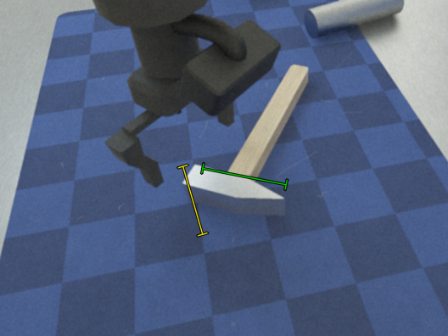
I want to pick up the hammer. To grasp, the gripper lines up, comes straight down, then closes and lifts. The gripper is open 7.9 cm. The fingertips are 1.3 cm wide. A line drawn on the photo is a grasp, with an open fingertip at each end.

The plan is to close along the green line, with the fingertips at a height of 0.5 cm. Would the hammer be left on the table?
No
